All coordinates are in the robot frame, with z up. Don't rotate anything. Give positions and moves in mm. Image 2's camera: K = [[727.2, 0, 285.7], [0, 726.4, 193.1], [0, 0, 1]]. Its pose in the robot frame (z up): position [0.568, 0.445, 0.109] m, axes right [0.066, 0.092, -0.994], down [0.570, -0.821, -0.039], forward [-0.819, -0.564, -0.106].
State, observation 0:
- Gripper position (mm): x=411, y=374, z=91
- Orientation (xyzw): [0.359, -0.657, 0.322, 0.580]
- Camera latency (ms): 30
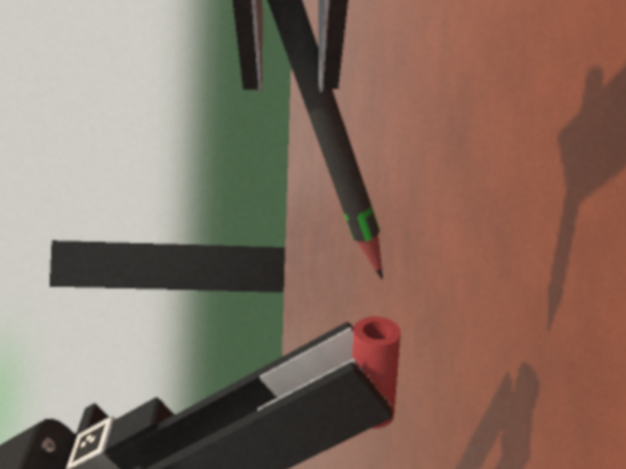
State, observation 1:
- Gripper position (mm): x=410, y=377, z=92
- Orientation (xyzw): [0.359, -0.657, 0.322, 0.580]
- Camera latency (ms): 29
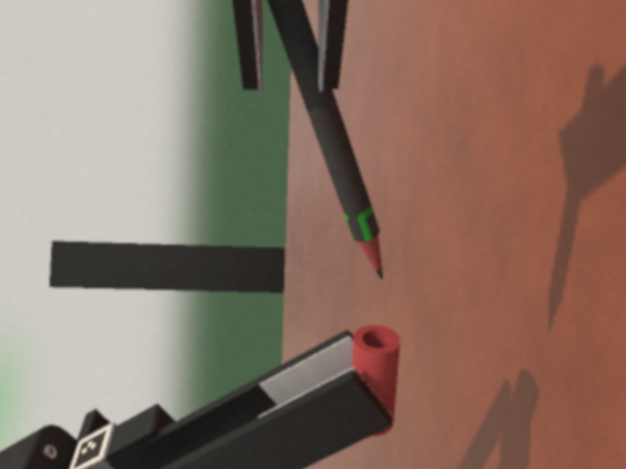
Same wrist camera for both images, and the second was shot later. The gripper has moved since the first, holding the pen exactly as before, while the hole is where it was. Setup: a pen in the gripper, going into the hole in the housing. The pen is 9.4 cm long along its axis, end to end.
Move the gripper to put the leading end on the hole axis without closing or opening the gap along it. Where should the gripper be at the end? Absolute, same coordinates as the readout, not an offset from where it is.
x=407, y=377, z=92
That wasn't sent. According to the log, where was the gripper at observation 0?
x=411, y=374, z=91
